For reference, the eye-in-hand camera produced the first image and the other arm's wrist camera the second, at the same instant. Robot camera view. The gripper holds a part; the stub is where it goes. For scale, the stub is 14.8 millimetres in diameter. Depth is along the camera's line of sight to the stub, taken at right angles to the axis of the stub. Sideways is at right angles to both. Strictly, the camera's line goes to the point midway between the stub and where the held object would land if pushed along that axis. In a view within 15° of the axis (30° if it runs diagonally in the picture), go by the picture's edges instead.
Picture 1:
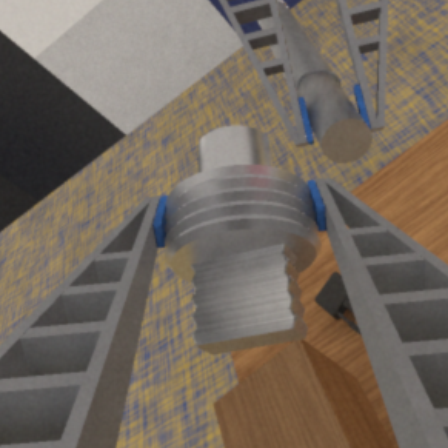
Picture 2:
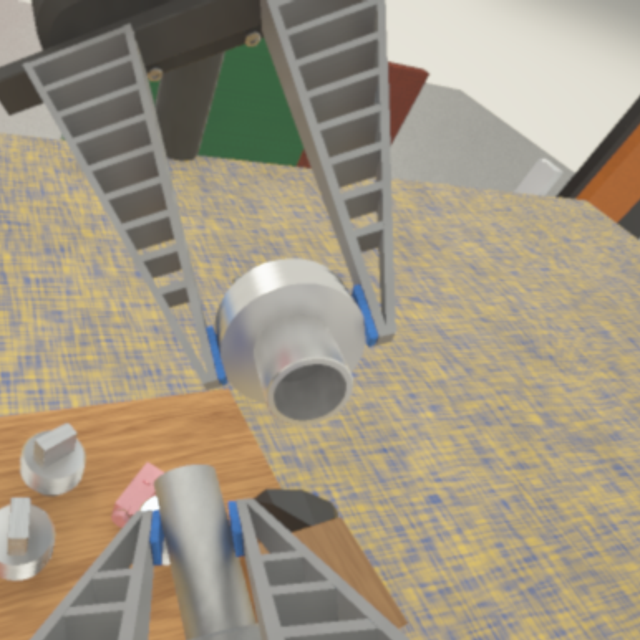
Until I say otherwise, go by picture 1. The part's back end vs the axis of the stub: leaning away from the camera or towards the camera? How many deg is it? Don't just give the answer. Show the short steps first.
Leading end at (233, 146)
30 mm back along its center line: (243, 255)
If it were straight, that would be at (245, 219)
The difference has a component of 40.8 px away from the camera
At about 3.61 px/mm, that's 40.8 / 3.61 = 11.3 mm
Its back end leans asin(11.3 / 30) = 22° that way, so its leading end points towards the camera
Final answer: away, 22 degrees
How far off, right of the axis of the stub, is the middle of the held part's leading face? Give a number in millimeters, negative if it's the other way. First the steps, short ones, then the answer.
Leading end at (233, 146), stub at (346, 141)
Gap along the axis ≈ 7.5 mm
Pushed straight on, it lands at (231, 132)
Its miss has a component of 105.1 px left
Scale that way ≈ 3.54 px/mm
Offset = 105.1 / 3.54 = 29.7 mm
Final answer: -29.7
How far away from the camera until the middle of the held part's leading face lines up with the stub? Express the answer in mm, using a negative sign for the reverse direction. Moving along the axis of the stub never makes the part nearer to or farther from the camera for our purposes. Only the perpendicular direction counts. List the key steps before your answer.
Picture 1: leading end at (233, 146), stub at (346, 141)
Picture 2: leading end at (309, 393), stub at (184, 477)
Let g be the gap along the axis, d the offset away from picture 1's camera, and s the offset to the right in picture 1
s ≈ -29.7 mm
In picture 1 it looks -12.8 mm out along the axis: 0.58 g + 0.81 d + 0.14 s = -12.8
In picture 2 it looks 11.4 mm out along the axis: 0.94 g - 0.33 d + 0.03 s = 11.4
Solving: g = 7.5 mm, d = -16.0 mm
Final answer: 16.0
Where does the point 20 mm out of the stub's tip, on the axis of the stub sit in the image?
(370, 182)
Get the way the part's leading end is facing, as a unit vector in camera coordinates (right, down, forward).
[-0.06, -0.75, 0.65]
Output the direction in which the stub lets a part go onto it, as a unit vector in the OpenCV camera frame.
[-0.06, -0.42, 0.90]
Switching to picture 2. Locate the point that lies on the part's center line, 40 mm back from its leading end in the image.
(275, 303)
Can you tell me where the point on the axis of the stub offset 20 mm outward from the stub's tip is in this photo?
(166, 403)
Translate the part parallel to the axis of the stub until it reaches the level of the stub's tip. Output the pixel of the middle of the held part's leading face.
(321, 423)
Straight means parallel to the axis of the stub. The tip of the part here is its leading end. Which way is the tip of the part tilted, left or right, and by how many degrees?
Left, 4 degrees
